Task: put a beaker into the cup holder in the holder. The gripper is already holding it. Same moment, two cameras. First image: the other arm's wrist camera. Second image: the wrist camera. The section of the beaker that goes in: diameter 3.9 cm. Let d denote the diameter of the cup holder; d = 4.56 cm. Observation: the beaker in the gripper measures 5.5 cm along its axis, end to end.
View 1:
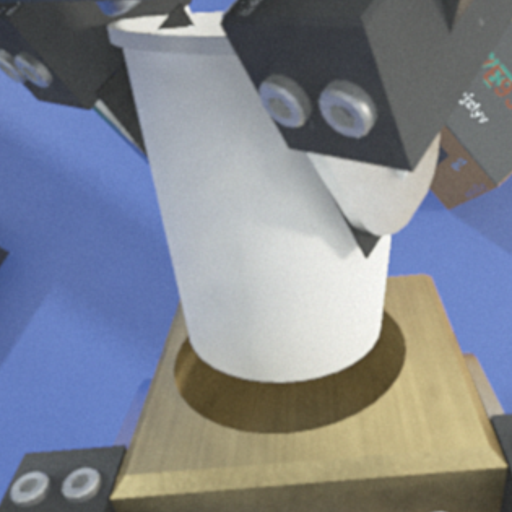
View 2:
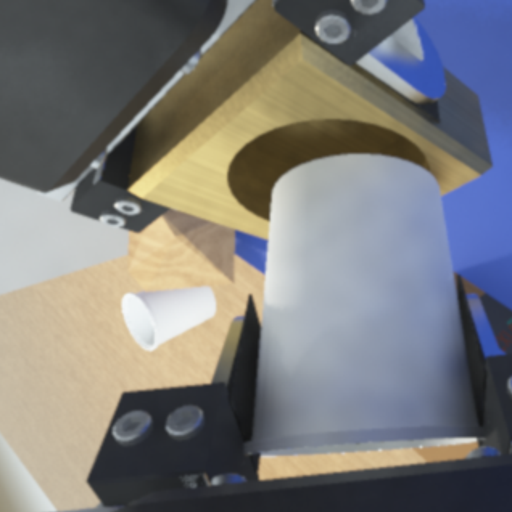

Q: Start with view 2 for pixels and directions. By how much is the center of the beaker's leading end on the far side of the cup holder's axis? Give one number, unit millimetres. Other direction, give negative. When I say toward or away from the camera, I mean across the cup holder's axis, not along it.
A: 4
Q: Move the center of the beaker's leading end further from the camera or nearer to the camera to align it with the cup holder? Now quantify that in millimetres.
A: 4 mm nearer
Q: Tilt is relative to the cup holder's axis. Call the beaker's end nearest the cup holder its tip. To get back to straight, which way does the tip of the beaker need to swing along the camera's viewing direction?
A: Away from the camera
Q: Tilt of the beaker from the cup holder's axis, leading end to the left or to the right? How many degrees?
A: 2° right
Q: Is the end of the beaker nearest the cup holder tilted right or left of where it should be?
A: right
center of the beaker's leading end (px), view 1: (285, 321)
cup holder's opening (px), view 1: (290, 348)
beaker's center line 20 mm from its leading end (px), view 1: (280, 232)
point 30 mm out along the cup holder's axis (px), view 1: (270, 206)
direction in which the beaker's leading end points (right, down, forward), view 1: [0.00, 0.85, 0.52]
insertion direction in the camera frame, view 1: [0.07, 0.83, 0.55]
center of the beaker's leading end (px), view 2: (357, 198)
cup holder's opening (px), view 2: (331, 184)
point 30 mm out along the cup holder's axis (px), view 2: (337, 307)
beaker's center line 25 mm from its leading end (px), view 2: (361, 300)
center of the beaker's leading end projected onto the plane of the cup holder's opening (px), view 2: (356, 193)
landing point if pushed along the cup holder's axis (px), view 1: (286, 327)
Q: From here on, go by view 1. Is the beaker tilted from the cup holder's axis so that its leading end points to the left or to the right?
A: left
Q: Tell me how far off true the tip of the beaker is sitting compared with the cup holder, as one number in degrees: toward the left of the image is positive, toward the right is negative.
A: 4°
